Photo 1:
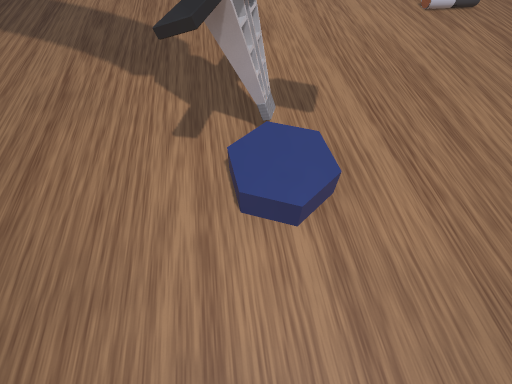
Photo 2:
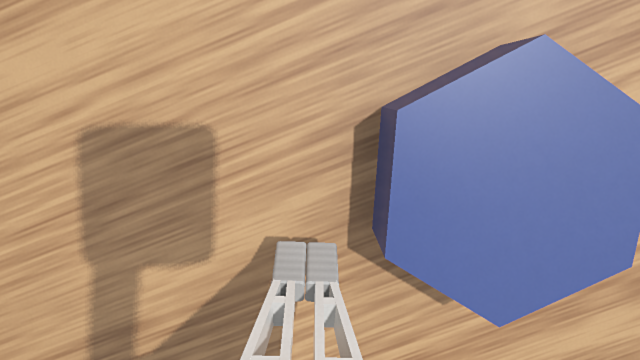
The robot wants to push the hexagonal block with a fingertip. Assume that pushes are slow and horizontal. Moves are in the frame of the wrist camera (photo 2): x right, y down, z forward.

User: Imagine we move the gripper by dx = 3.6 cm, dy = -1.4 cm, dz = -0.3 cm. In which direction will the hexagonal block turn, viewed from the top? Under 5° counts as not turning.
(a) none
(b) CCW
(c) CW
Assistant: a
